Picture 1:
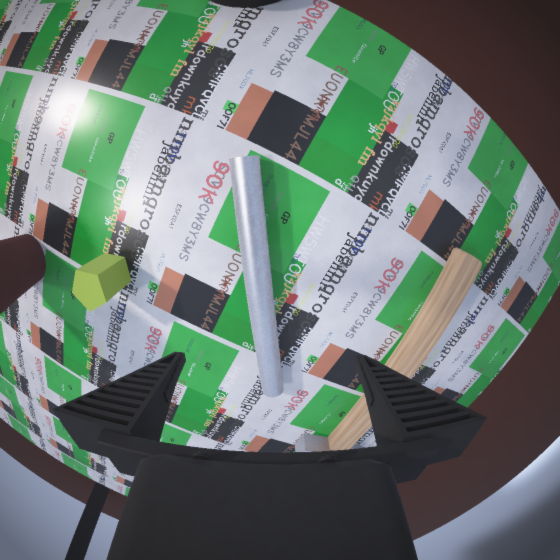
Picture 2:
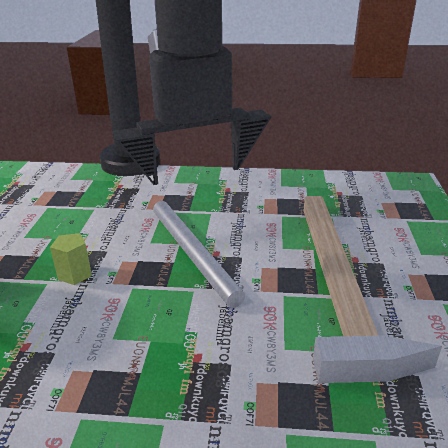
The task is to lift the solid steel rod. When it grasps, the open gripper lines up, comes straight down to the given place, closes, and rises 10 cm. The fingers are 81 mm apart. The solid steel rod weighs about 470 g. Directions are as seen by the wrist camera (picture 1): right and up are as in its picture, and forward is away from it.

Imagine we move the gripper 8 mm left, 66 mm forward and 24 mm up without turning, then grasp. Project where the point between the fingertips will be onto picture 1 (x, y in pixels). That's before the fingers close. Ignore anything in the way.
[261, 299]

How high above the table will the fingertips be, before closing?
22 mm

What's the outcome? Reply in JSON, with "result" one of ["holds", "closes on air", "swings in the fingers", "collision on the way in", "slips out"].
{"result": "closes on air"}

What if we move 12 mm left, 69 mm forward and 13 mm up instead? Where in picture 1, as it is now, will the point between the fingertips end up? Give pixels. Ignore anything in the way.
[255, 314]

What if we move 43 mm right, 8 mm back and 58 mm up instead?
[366, 232]

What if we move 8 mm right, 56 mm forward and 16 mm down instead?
[285, 358]

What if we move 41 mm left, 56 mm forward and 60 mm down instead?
[216, 414]
